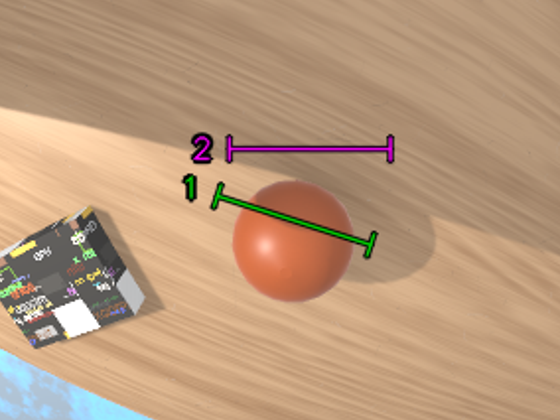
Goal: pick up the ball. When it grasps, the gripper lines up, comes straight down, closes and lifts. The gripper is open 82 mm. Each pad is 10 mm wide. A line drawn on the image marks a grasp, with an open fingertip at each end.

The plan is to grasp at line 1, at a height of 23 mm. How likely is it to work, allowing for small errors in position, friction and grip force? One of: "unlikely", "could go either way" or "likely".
likely
